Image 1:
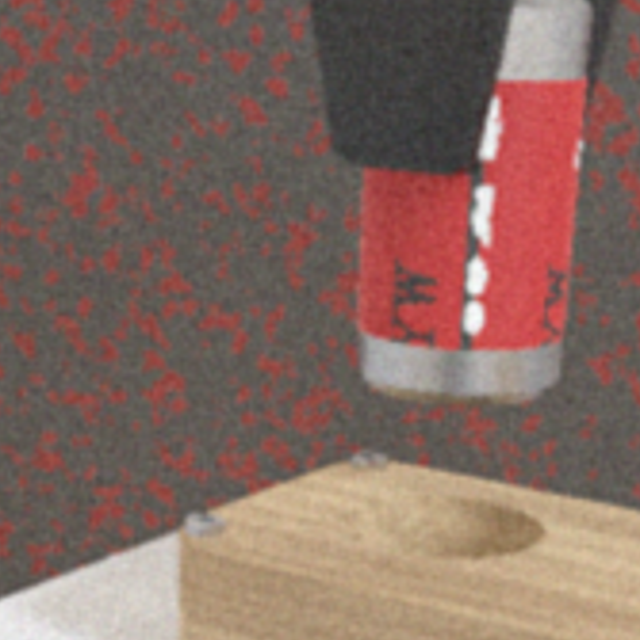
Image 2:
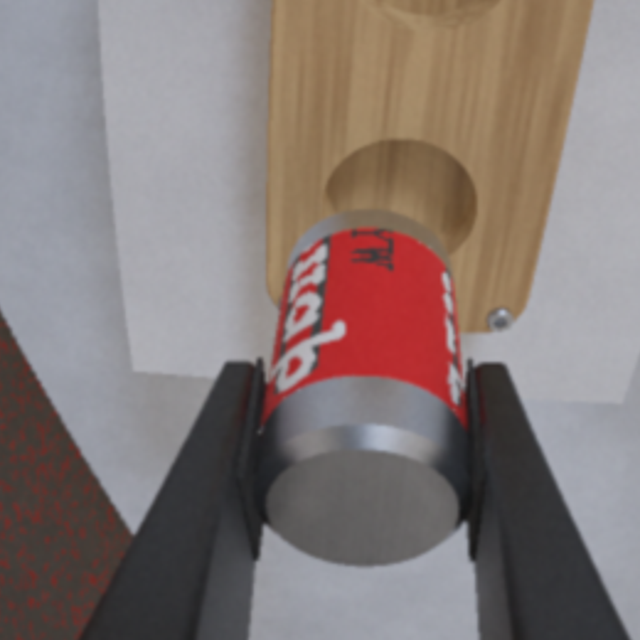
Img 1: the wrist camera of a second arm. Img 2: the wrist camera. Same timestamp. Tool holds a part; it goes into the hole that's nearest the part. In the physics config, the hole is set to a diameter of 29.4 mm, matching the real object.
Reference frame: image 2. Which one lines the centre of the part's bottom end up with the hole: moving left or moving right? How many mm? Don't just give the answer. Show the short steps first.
Leading end at x=370, y=273, hole at x=400, y=208
Gap along the axis ≈ 19.0 mm
Pushed straight in, it lands at x=372, y=214
Its miss has a component of 27.5 px left
Scale that way ≈ 5.3 px/mm
Offset = 27.5 / 5.3 = 5.2 mm
So: 5.2 mm right
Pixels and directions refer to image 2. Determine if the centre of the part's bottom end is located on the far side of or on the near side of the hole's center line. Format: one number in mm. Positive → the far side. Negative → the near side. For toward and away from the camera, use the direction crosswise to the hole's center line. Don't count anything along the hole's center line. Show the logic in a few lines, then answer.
Image 2: leading end at x=370, y=273, hole at x=400, y=208
Image 1: leading end at x=456, y=384, hole at x=441, y=525
Let g be the gap along the axis, d the offset away from image 2's camera, and s the offset to the right in image 2
s ≈ -5.2 mm
In image 2 it looks 11.0 mm out along the axis: 0.52 g + 0.85 d + 0.03 s = 11.0
In image 1 it looks 19.8 mm out along the axis: 0.96 g + 0.12 d - 0.27 s = 19.8
Solving: g = 19.0 mm, d = 1.5 mm
So: 1.5
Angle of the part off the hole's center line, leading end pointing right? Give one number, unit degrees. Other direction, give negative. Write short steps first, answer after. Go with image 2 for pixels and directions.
Leading end at x=370, y=273
50 mm back along its center line: x=362, y=503
If it were straight, that would be at x=362, y=503
The difference has a component of 0.0 px right
At about 7.87 px/mm, that's 0.0 / 7.87 = 0.0 mm
Its rear end leans asin(0.0 / 50) = 0° that way
So: 0
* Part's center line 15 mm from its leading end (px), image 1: x=463, y=276
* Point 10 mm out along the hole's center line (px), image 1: x=445, y=457
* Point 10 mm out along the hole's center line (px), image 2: x=400, y=237
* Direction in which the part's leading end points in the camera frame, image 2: [-0.02, -0.61, 0.80]
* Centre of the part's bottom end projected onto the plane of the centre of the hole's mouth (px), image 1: x=447, y=514
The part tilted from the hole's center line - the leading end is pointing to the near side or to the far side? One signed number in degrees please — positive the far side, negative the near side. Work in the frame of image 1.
0
